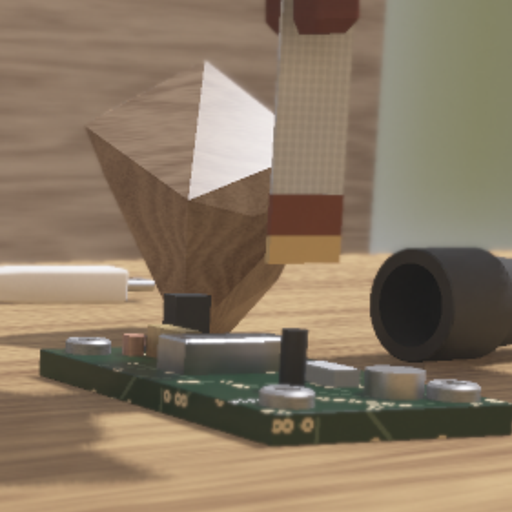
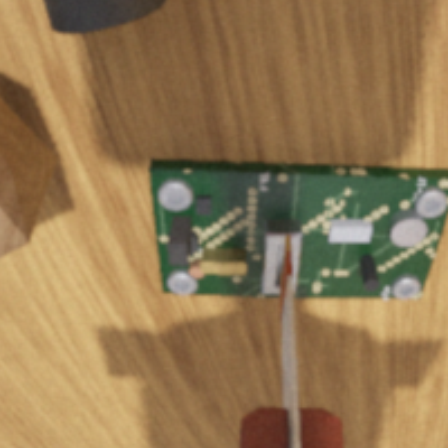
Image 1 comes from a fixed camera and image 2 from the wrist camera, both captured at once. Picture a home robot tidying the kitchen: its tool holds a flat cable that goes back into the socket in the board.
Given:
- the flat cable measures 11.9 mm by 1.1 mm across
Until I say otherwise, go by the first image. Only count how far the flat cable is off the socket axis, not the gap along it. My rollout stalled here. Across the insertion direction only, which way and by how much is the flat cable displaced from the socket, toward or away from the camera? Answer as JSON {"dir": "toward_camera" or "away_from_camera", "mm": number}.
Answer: {"dir": "away_from_camera", "mm": 7}
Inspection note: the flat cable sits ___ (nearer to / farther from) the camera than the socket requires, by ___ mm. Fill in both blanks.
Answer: Farther from, 7 mm
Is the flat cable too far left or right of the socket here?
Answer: right
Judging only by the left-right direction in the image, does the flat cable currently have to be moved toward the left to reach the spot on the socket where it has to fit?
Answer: Yes
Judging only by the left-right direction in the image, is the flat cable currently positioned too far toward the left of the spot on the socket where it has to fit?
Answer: No
